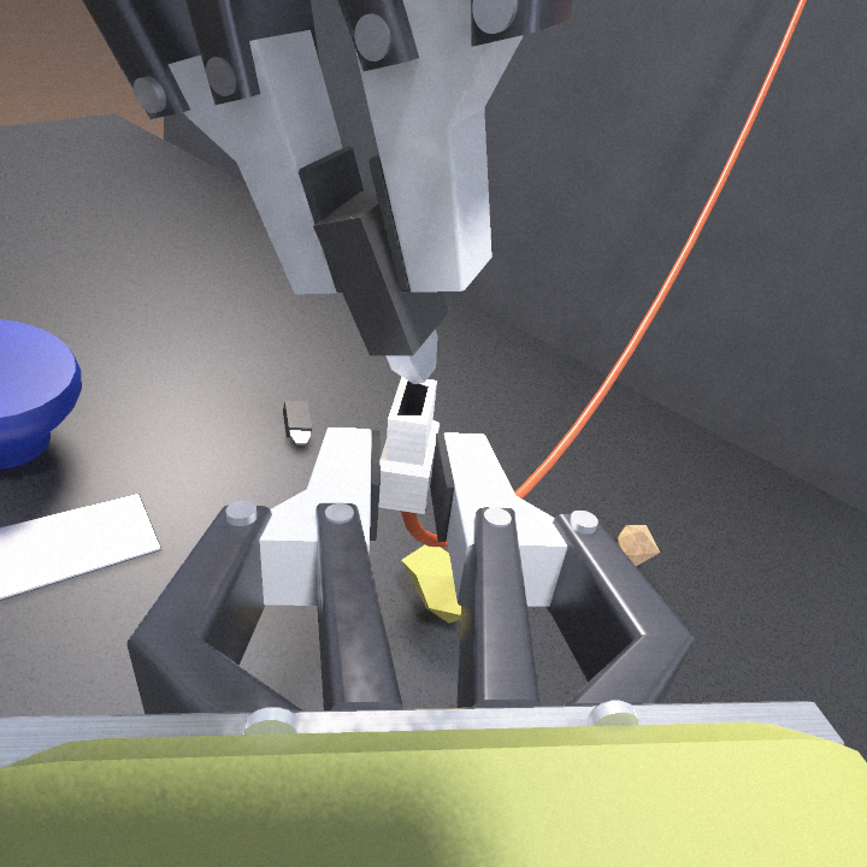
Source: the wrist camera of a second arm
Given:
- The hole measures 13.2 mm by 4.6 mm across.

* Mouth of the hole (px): (413, 398)
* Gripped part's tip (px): (425, 375)
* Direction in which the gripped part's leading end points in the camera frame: [0.30, 0.76, 0.58]
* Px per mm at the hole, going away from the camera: 2.8
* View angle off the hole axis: 56.2°
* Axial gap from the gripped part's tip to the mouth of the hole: 0.56 cm
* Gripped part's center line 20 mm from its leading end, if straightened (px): (435, 276)
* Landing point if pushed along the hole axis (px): (423, 398)
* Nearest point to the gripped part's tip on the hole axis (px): (415, 374)

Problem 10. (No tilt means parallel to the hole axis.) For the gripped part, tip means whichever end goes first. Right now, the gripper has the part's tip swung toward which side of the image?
Right

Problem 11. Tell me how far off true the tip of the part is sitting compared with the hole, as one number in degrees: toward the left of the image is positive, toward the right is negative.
-22.7°

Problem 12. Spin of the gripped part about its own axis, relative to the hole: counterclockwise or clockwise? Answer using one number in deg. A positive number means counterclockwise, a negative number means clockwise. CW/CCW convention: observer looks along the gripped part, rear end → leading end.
-20.7

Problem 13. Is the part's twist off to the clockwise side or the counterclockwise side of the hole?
clockwise
